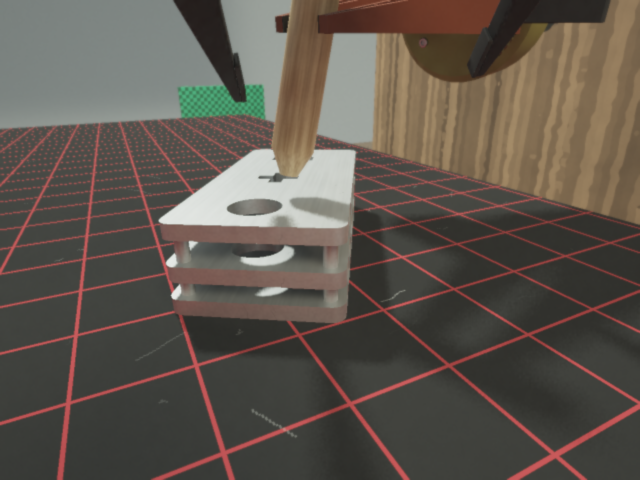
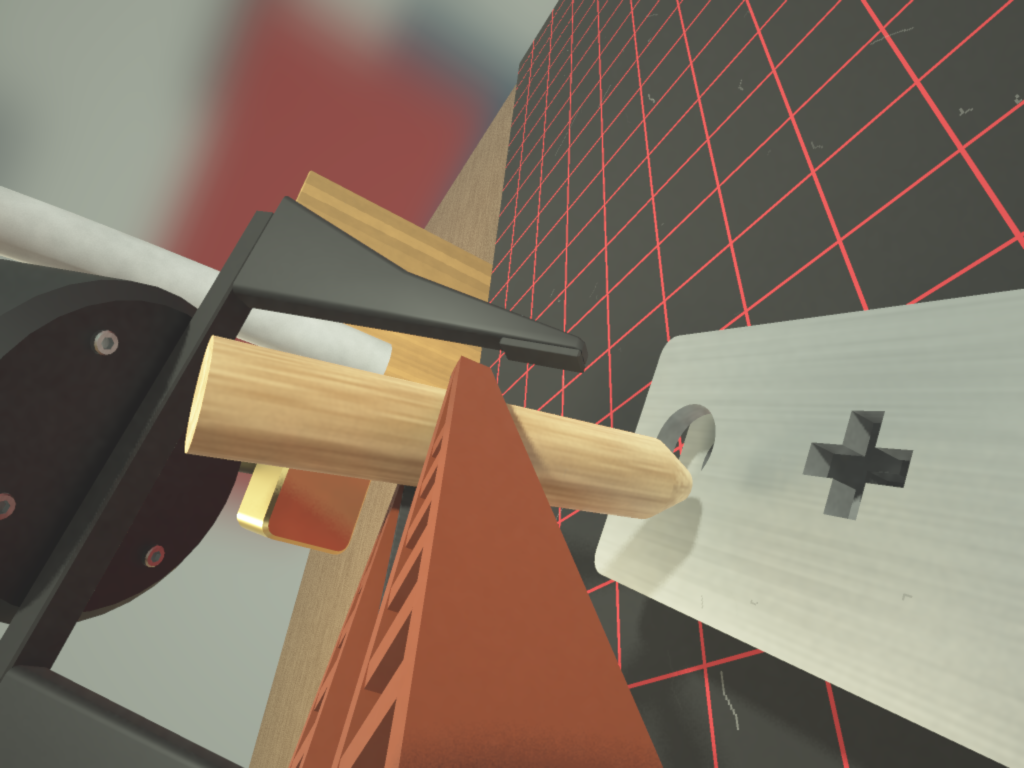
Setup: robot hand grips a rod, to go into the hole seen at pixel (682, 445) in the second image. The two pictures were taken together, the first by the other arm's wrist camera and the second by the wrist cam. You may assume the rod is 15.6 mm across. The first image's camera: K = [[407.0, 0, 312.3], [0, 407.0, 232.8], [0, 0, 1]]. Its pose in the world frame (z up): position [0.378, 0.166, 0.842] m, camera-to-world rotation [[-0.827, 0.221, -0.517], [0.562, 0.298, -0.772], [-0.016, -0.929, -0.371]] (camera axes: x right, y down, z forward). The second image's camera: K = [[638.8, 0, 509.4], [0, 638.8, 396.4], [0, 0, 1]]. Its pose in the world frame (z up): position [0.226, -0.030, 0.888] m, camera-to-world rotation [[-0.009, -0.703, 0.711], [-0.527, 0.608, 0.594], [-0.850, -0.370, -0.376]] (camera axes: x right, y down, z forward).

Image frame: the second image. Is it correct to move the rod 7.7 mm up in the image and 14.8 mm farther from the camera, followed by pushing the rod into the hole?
Not yet. Tilt the rod's rear end 8.7 deg up in the image and 7.8 deg farther from the camera, pivoting on its tip. Then make that move, and slide it straight in.
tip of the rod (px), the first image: (288, 174)
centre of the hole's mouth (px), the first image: (254, 206)
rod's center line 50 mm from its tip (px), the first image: (311, 28)
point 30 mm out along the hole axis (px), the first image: (248, 118)
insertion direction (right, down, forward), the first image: [0.02, 0.93, 0.37]
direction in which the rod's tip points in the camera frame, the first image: [-0.17, 0.94, 0.29]
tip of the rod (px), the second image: (679, 484)
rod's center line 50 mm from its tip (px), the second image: (451, 441)
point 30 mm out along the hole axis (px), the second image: (572, 395)
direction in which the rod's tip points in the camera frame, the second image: [0.85, 0.20, 0.49]
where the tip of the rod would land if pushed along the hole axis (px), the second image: (710, 497)
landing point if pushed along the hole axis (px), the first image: (289, 196)
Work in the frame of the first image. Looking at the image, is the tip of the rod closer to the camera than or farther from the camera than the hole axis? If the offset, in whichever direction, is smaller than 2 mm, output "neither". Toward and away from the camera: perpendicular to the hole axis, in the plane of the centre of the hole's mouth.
farther
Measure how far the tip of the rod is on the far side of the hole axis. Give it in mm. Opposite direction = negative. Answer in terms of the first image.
+10.7
